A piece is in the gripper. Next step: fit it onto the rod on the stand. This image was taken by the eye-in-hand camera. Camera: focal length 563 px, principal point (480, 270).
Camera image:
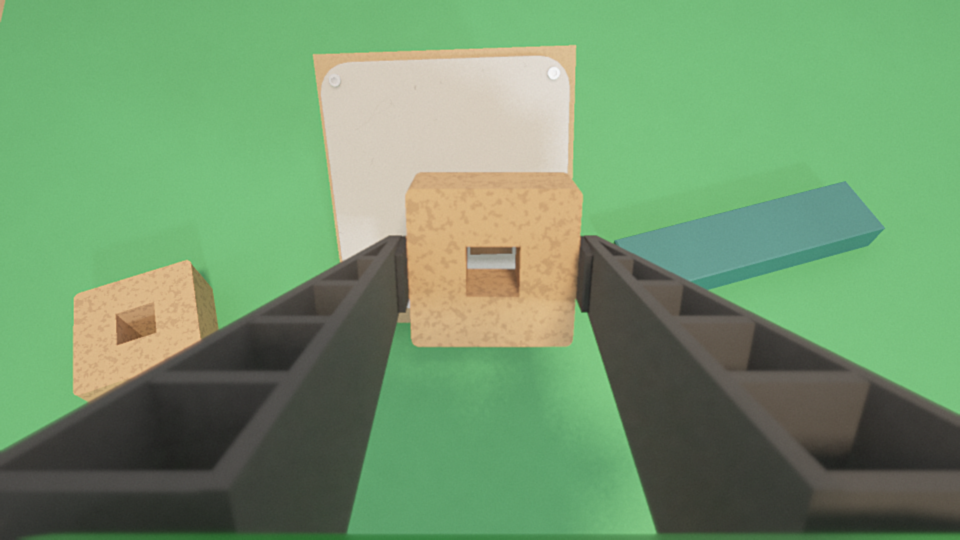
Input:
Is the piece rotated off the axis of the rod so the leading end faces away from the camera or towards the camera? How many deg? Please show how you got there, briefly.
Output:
If it were straight, the piece would be seen about 19° from end-on
It's seen about 19° from end-on
Its rear end leans 19 - 19 = 0°
Final answer: 0°
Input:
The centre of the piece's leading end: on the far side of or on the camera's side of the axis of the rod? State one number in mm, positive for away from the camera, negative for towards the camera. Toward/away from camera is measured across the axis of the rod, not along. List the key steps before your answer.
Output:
Leading end at (491, 246), rod at (490, 234)
Gap along the axis ≈ 8.9 mm
Pushed straight on, it lands at (490, 237)
Its miss has a component of 2.7 px away from the camera
Scale that way ≈ 3.0 px/mm
Offset = 2.7 / 3.0 = 0.9 mm
Final answer: +0.9
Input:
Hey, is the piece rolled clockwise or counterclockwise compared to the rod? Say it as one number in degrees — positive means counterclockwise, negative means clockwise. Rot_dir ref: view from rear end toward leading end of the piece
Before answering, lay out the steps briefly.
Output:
Across its leading end, its midline runs from (416, 246) to (566, 246)
Matched to the rod, that would run from (416, 248) to (566, 243)
So it's rolled about 2° clockwise
Final answer: -2
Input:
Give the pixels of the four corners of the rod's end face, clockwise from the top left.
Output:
(468, 214), (511, 212), (512, 253), (470, 255)
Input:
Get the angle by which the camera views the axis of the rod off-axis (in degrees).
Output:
18°
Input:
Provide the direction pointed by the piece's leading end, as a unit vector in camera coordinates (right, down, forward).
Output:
[0.00, -0.36, 0.93]
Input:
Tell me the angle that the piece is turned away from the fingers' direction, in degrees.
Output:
0°
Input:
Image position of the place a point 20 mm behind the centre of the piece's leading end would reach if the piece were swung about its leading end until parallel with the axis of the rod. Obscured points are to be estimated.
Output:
(492, 269)
